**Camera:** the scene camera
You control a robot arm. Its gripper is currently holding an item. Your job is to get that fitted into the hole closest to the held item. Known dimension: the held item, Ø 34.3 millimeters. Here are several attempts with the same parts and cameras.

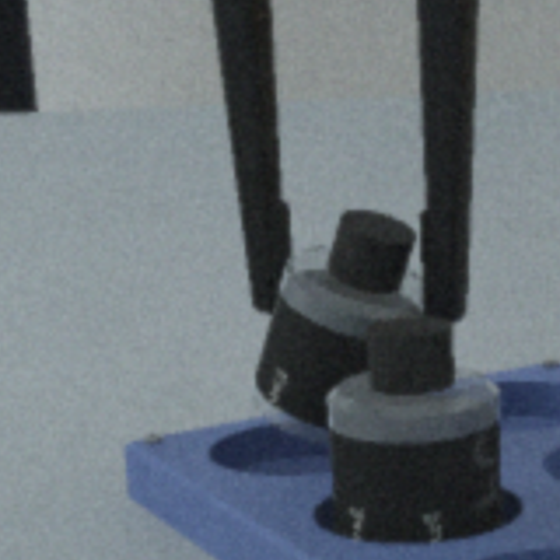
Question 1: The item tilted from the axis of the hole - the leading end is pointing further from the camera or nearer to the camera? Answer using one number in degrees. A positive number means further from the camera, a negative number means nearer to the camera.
11
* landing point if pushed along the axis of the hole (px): (323, 440)
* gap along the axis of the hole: 0.59 cm

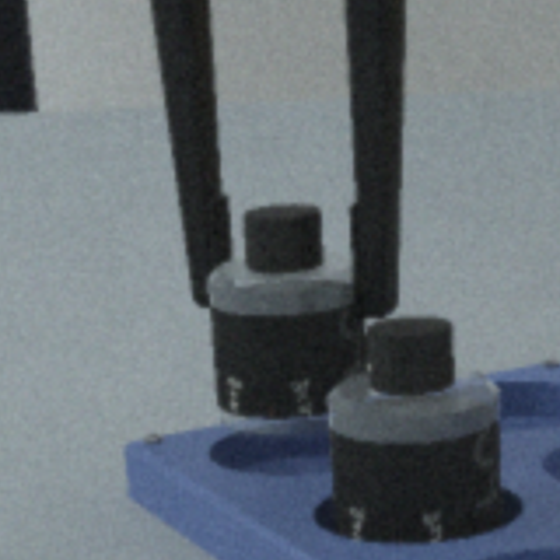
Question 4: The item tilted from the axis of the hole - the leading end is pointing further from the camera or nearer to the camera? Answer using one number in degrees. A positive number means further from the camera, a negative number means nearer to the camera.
0
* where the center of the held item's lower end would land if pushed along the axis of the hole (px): (296, 450)
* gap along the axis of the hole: 0.70 cm

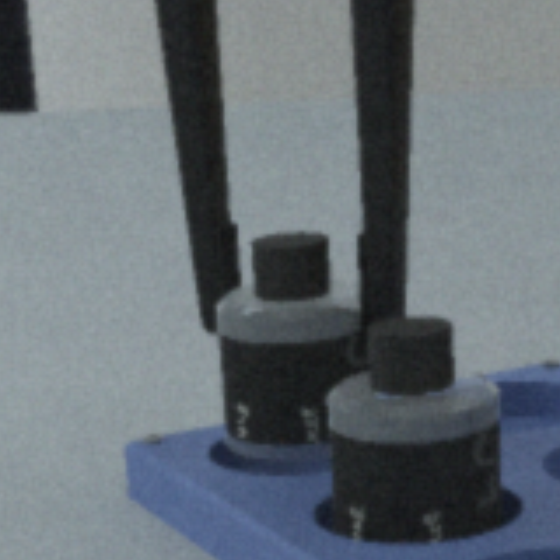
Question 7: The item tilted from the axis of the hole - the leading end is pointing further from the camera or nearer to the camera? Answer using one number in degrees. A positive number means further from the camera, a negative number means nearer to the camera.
0
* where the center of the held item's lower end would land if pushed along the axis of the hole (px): (302, 446)
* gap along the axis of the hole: 0.02 cm

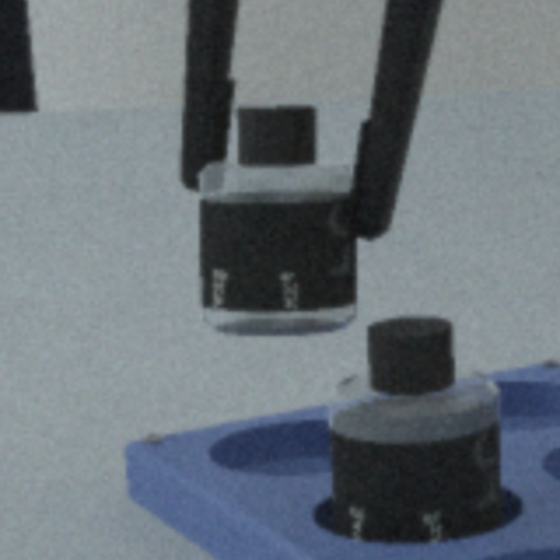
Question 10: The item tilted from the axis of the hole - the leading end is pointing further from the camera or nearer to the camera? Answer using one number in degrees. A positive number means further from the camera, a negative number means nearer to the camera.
-6
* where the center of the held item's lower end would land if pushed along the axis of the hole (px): (287, 454)
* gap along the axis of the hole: 2.96 cm

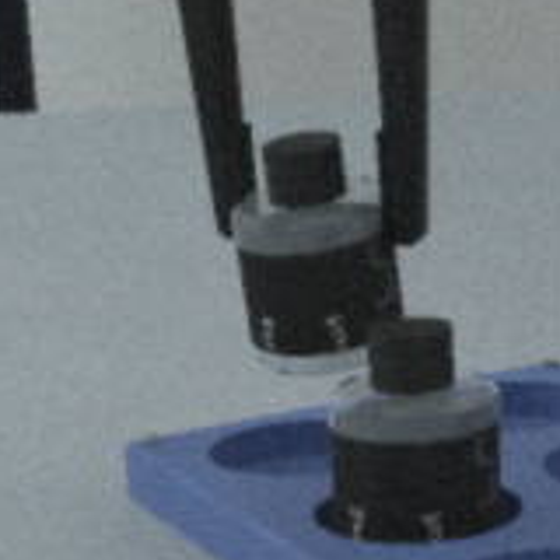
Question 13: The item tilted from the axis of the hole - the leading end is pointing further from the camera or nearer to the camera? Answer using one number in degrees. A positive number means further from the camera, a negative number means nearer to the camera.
6
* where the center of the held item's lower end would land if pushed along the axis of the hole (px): (336, 448)
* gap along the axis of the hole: 2.30 cm

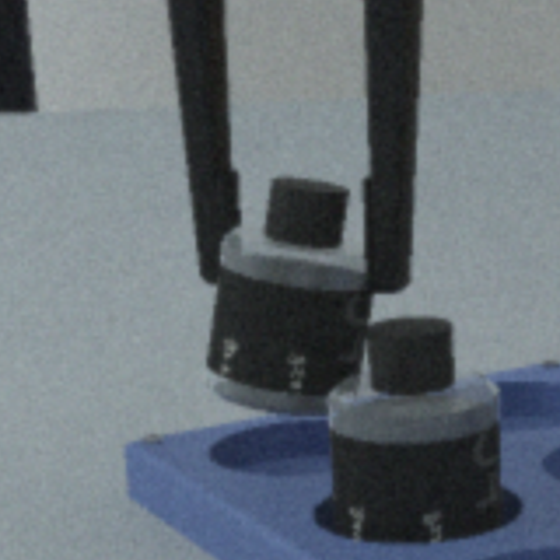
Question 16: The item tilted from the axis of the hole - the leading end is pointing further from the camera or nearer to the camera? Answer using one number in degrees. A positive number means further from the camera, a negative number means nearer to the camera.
-1
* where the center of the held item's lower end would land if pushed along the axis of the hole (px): (283, 457)
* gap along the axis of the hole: 1.39 cm

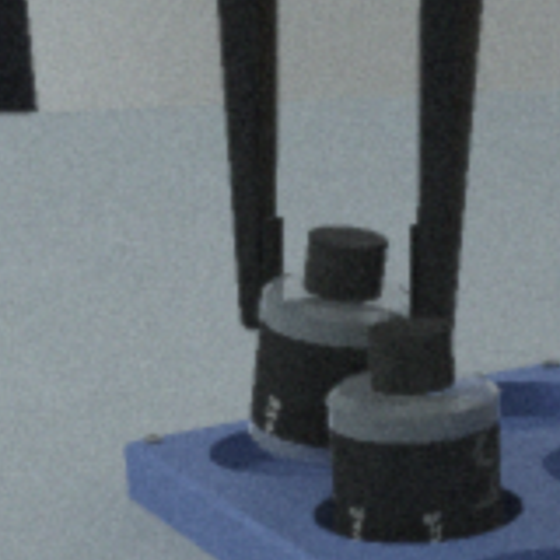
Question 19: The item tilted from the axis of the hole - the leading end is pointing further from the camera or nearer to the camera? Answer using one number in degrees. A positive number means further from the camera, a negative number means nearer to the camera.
4
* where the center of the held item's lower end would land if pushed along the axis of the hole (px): (325, 460)
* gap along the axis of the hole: 0.37 cm
